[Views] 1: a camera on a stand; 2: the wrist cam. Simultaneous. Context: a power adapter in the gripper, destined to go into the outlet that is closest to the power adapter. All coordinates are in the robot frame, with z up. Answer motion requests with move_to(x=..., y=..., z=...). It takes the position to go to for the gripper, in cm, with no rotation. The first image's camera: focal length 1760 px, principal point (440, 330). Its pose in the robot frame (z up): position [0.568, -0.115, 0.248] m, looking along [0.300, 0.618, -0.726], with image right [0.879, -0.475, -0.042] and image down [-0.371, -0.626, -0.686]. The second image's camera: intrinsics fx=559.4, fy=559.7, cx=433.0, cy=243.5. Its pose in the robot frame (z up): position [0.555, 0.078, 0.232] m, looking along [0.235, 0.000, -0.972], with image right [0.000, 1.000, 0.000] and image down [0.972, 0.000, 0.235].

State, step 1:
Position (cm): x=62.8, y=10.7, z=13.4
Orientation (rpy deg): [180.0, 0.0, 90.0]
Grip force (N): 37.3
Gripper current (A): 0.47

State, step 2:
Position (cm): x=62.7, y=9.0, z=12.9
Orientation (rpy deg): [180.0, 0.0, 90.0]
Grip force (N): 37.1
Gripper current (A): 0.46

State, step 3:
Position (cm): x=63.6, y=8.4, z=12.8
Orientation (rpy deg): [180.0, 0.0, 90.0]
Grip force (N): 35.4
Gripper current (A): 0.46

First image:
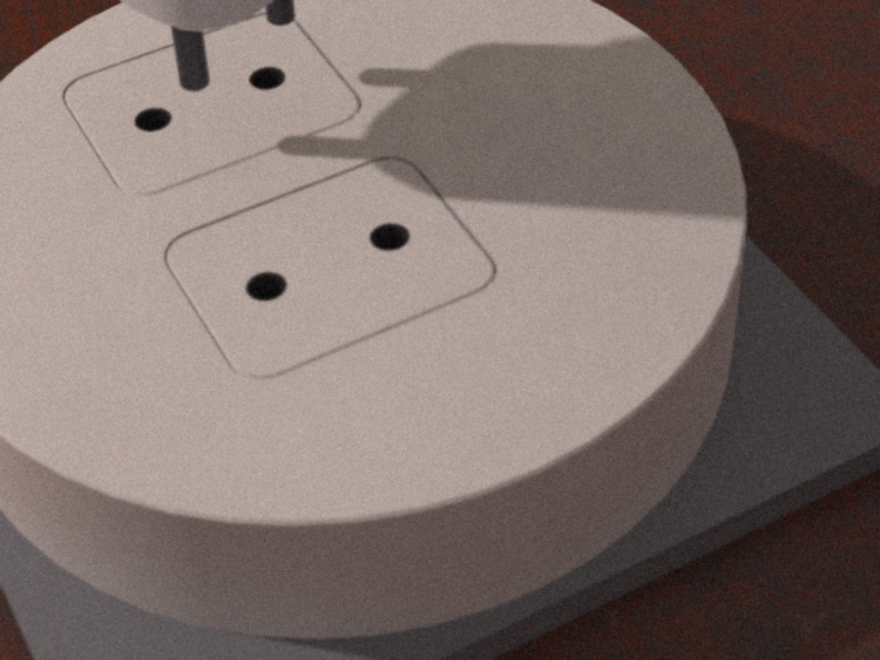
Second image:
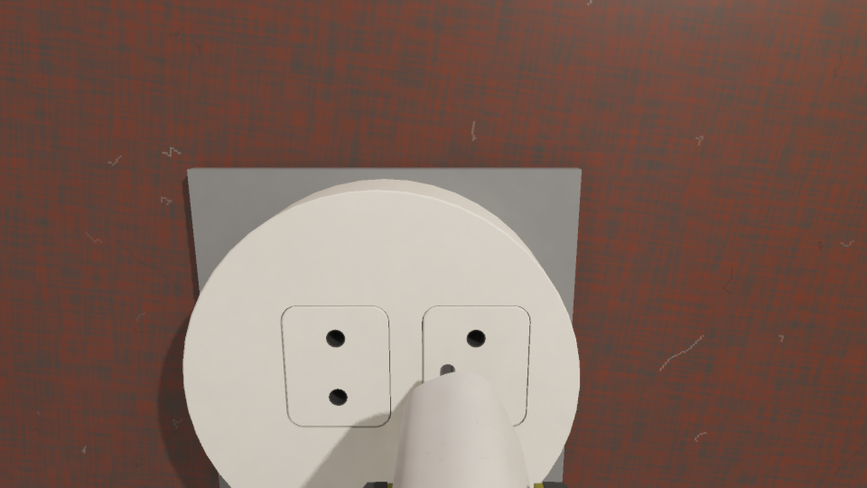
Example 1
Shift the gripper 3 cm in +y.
move_to(x=63.6, y=11.4, z=12.8)

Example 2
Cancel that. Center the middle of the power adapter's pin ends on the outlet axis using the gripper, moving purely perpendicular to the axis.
move_to(x=63.2, y=8.9, z=12.8)
